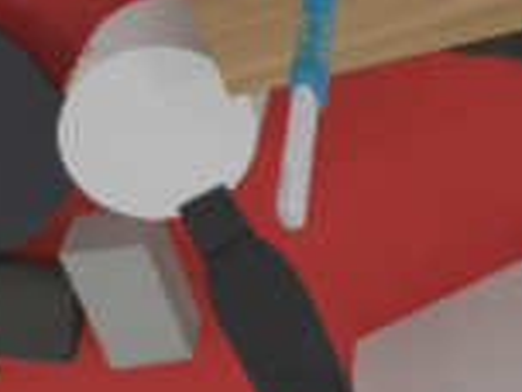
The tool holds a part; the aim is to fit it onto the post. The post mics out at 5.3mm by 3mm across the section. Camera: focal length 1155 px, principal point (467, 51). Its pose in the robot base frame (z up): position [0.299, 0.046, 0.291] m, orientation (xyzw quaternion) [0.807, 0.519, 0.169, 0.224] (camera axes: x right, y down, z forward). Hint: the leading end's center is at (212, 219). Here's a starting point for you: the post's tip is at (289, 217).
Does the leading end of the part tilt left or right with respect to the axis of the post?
left
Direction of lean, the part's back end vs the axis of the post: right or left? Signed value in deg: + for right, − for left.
23
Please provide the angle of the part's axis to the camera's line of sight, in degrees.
35
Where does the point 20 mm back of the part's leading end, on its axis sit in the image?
(258, 302)
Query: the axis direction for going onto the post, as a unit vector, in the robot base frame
[0.00, 0.00, -1.00]
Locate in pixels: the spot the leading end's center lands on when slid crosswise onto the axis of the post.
(288, 225)
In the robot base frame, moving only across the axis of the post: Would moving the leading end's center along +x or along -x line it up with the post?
+x
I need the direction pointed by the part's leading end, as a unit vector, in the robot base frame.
[-0.08, -0.43, -0.90]
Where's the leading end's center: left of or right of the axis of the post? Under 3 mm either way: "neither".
left
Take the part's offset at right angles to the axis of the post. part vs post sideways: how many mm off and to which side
10 mm, left
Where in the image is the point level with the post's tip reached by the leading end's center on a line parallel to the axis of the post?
(214, 211)
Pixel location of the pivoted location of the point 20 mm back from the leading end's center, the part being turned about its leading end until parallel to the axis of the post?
(188, 328)
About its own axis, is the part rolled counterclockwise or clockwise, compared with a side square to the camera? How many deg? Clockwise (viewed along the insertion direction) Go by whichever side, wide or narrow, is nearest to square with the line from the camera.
2 degrees clockwise
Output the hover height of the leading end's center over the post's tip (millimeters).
2
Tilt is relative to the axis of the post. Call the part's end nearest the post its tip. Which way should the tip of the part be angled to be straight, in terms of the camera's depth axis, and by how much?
Toward the camera, 12°
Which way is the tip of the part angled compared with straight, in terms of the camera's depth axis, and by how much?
Away from the camera, 12°
